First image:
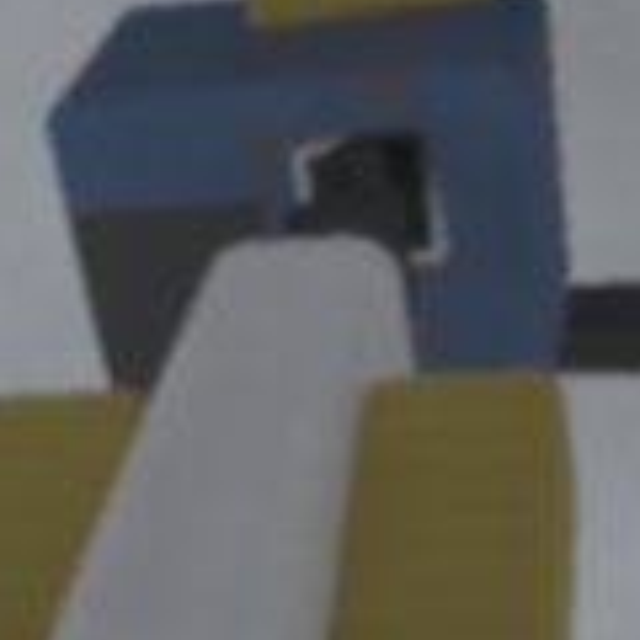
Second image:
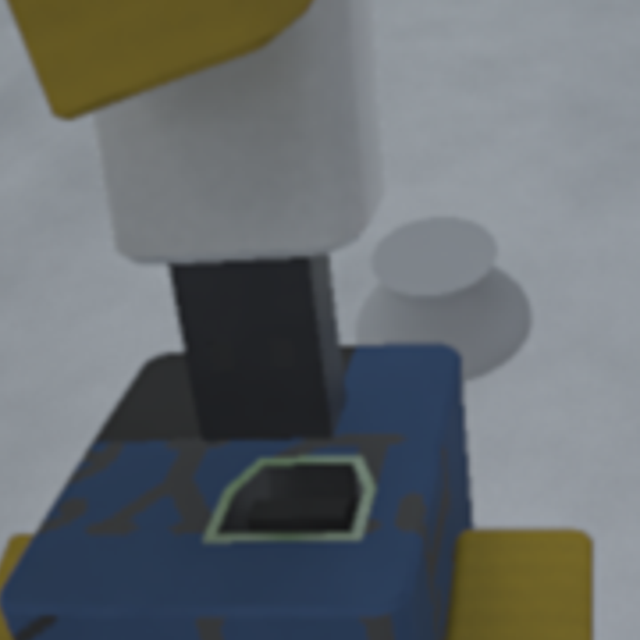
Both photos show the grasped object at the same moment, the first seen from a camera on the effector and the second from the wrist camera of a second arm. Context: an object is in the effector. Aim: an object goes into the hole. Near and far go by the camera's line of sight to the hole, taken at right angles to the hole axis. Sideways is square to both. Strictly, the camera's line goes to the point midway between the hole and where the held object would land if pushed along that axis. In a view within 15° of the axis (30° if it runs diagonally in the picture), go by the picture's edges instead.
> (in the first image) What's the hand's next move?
It's lined up and straight, so guide it straight in.
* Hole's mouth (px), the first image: (369, 196)
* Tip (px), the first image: (353, 242)
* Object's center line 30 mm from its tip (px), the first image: (255, 541)
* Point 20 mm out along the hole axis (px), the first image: (313, 360)
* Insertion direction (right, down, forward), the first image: [-0.02, -0.60, 0.80]
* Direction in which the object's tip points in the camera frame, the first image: [-0.02, -0.60, 0.80]
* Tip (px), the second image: (281, 411)
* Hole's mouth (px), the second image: (296, 497)
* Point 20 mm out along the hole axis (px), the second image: (249, 196)
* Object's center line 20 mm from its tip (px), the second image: (236, 86)
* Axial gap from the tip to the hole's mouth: 6.3 mm
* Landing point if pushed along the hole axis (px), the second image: (296, 497)
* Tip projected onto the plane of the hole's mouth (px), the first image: (369, 196)

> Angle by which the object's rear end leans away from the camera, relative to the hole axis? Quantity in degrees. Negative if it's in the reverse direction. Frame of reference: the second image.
0
